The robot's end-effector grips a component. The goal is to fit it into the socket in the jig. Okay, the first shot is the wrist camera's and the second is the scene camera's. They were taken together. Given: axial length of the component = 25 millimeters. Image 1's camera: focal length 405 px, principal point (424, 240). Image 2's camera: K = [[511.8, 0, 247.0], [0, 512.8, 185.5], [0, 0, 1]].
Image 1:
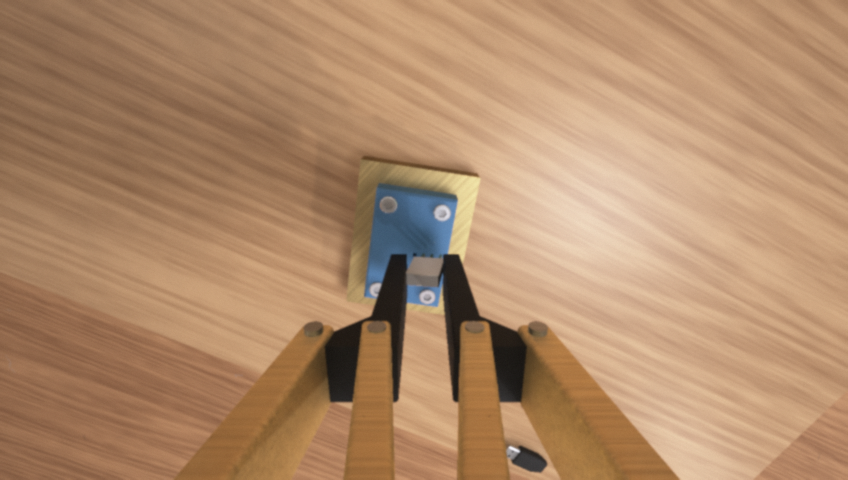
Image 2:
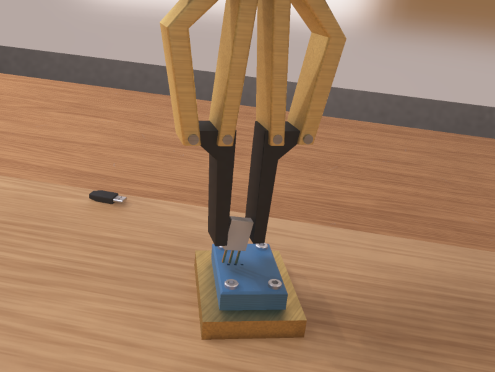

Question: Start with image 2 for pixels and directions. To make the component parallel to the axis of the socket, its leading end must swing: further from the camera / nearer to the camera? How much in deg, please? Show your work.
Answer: If it were straight, the component would be seen about 59° from end-on
It's seen about 61° from end-on
Its tail end leans 61 - 59 = 2° further from the camera, so its leading end points nearer to the camera
Answer: Further, 2 degrees
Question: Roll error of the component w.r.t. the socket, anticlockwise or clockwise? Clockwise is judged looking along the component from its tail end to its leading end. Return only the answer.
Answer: Anticlockwise
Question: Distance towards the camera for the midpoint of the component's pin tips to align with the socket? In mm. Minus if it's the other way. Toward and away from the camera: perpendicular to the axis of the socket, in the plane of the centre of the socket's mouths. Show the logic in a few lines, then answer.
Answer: Image 2: leading end at (229, 262), socket at (235, 264)
Image 1: leading end at (432, 255), socket at (423, 256)
Let g be the gap along the axis, d the offset away from image 2's camera, and s the offset to the right in image 2
s ≈ -3.1 mm
In image 2 it looks 0.5 mm out along the axis: 0.86 g + 0.51 d = 0.5
In image 1 it looks -0.5 mm out along the axis: 0.38 g + 0.88 d - 0.29 s = -0.5
Solving: g = 2.0 mm, d = -2.5 mm
Answer: -2.5
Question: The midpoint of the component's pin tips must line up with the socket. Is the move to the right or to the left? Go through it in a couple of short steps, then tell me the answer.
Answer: Leading end at (229, 262), socket at (235, 264)
Gap along the axis ≈ 2.0 mm
Pushed straight in, it lands at (229, 266)
Its miss has a component of 6.1 px to the left
Scale that way ≈ 1.97 px/mm
Offset = 6.1 / 1.97 = 3.1 mm
Answer: Right
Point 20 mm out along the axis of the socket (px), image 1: (423, 277)
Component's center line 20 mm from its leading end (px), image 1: (424, 274)
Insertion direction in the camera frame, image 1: [0.00, -0.34, 0.94]
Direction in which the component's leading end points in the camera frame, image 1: [0.16, -0.32, 0.94]
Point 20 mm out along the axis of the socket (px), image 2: (238, 229)
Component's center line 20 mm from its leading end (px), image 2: (239, 227)
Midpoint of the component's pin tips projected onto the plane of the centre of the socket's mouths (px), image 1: (432, 253)
